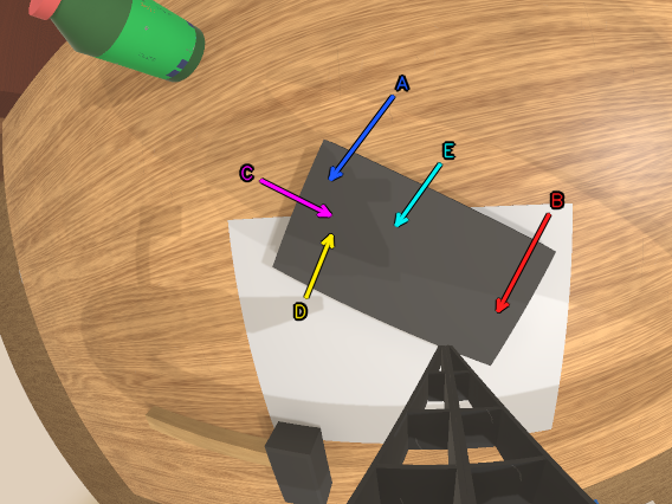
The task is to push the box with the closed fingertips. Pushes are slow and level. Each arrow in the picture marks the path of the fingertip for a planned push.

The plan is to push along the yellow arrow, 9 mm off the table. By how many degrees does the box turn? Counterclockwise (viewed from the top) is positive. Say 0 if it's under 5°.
-20
